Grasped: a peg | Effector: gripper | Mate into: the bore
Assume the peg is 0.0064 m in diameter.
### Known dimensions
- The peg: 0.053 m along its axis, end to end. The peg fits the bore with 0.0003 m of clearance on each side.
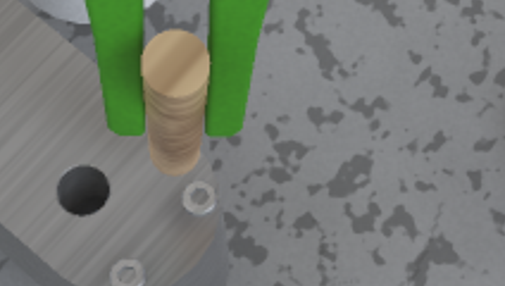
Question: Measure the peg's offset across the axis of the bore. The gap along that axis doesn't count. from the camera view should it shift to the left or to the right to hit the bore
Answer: to the left
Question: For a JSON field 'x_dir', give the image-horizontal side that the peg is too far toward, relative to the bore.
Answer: right
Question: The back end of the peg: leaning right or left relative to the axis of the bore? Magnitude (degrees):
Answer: right, 1°
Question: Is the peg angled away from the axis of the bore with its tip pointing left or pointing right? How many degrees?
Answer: left, 1°
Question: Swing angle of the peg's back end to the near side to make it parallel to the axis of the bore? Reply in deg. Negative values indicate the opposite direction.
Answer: -13
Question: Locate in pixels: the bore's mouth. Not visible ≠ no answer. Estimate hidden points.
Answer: [83, 189]
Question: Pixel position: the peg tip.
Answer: [174, 150]
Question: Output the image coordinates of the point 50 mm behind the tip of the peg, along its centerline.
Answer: [175, 69]
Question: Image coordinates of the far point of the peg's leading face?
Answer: [167, 127]
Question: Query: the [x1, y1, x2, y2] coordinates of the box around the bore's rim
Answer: [57, 164, 109, 214]
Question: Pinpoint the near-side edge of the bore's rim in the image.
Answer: [90, 213]
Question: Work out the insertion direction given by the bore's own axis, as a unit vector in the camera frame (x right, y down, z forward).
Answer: [0.06, 0.37, 0.93]
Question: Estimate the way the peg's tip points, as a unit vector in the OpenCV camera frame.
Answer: [-0.02, 0.17, 0.99]
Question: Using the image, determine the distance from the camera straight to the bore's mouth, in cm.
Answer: 20.5 cm
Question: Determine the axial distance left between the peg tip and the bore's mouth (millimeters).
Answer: 11.3 mm
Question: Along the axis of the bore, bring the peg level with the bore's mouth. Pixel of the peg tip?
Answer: [181, 181]
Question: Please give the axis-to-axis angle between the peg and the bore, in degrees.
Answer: 13°
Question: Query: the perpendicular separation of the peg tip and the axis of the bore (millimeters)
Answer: 13.1 mm
